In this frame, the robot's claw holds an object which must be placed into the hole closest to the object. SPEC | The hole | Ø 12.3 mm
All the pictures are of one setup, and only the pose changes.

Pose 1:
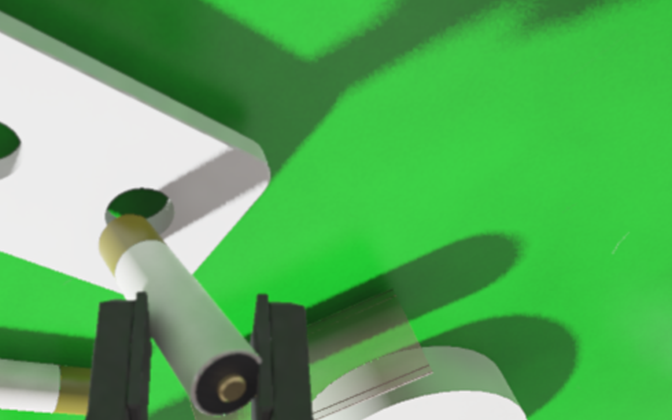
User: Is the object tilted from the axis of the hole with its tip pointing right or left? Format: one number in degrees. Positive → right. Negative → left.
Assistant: -14

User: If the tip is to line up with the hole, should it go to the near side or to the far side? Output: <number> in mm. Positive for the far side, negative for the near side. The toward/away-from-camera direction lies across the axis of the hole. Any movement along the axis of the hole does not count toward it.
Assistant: -4.0

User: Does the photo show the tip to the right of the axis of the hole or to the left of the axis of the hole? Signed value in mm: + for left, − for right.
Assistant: +3.0

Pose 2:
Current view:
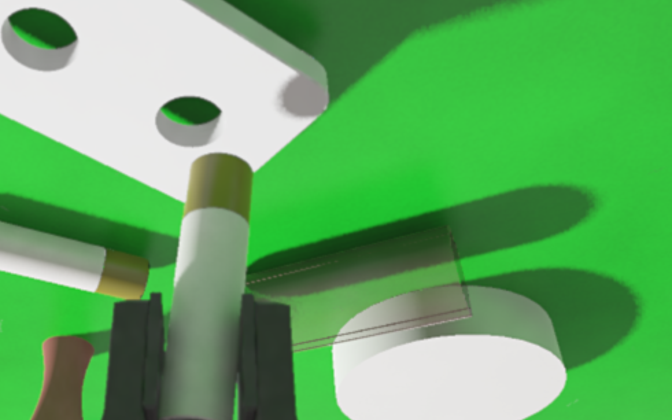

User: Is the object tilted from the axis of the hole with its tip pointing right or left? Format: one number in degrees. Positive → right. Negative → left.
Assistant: +4

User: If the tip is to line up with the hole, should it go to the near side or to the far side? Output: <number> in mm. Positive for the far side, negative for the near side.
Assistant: 0.0

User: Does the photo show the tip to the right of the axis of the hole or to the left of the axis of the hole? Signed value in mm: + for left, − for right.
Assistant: -5.5

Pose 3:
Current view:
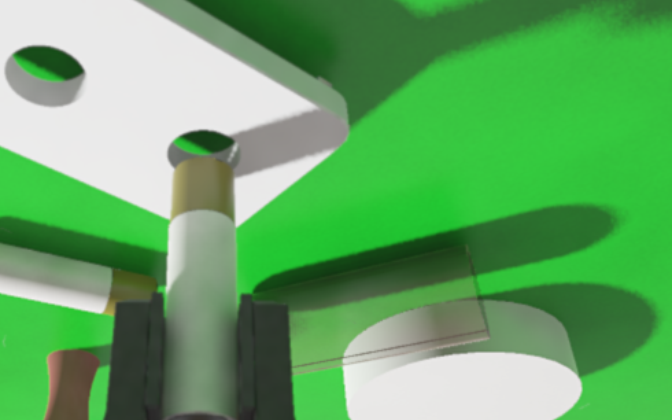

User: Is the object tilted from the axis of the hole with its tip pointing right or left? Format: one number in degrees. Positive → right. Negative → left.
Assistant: 0

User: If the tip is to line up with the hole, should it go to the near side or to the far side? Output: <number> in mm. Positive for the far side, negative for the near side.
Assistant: -2.7

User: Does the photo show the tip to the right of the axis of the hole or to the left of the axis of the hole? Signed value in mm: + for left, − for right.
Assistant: 0.0

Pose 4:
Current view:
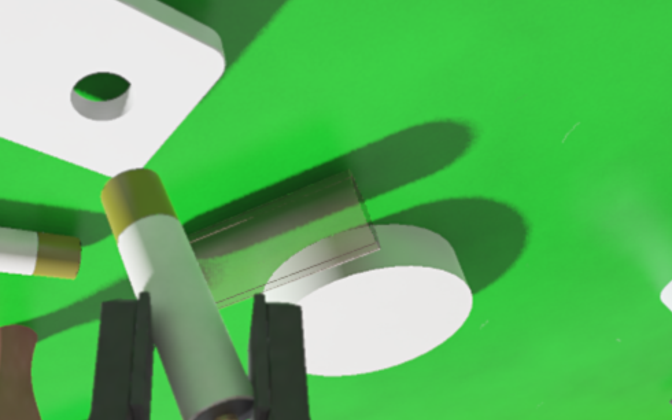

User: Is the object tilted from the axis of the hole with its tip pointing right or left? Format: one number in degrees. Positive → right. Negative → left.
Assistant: -12

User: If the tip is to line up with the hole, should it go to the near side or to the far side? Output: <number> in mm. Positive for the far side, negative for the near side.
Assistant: +1.5

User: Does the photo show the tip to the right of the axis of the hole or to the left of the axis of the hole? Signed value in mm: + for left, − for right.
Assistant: -3.3

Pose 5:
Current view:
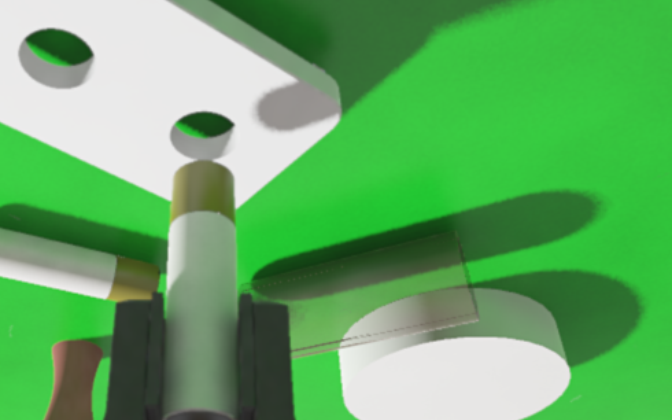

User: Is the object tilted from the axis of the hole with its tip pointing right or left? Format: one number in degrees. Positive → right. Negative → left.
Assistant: 0

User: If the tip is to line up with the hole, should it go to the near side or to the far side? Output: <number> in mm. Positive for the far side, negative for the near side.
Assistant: 0.0

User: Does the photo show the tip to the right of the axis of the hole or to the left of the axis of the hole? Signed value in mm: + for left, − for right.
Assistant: 0.0

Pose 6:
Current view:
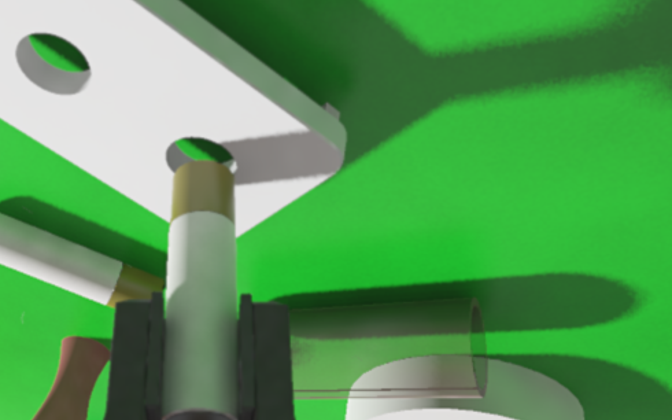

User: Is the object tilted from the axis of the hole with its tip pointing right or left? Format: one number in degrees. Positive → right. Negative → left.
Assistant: -11

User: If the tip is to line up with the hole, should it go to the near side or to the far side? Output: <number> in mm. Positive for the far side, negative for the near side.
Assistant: -0.8

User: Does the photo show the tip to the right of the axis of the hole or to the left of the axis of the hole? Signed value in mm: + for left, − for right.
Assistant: -1.3

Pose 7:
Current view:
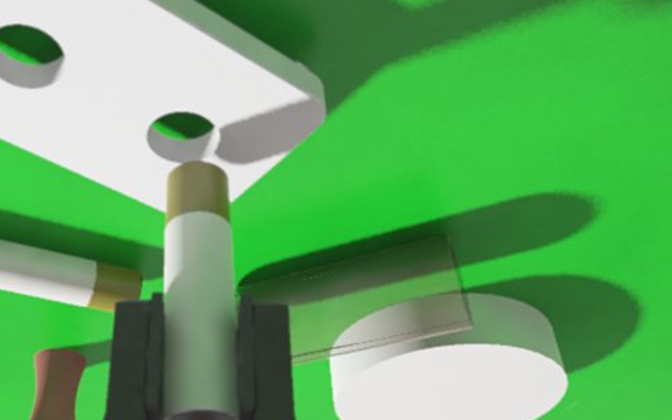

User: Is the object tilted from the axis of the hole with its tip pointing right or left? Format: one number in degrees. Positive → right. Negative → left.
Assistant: -1

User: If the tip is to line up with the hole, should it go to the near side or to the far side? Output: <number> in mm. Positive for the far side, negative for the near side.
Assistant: -4.6

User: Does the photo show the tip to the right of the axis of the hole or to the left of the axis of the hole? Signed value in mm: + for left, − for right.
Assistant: -2.6
